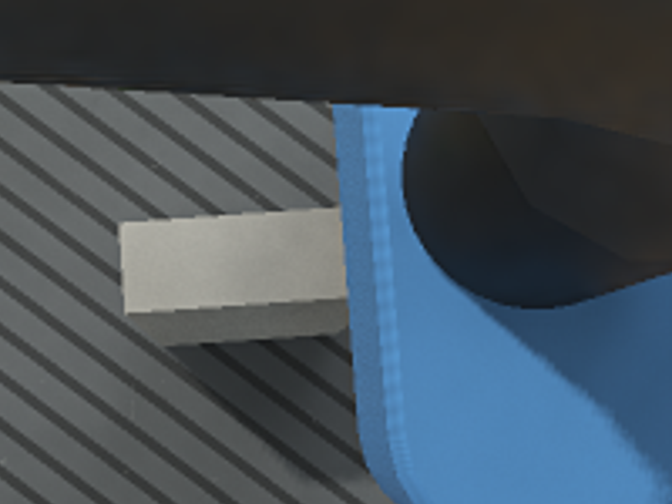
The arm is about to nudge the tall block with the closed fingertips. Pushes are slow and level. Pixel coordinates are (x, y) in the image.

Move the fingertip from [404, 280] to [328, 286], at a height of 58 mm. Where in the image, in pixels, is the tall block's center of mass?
[249, 289]

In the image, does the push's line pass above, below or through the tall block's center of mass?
Through it

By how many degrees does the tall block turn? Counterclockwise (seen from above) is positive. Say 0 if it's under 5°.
0
